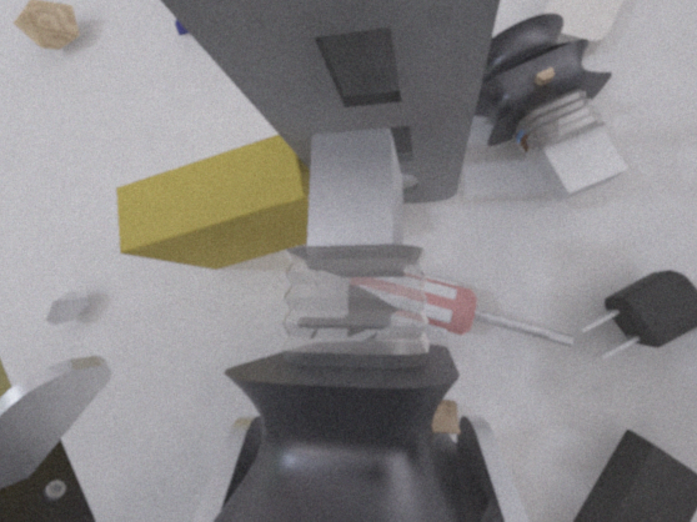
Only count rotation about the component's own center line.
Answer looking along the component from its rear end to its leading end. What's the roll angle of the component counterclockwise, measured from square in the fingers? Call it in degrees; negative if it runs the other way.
11
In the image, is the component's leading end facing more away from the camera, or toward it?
Away
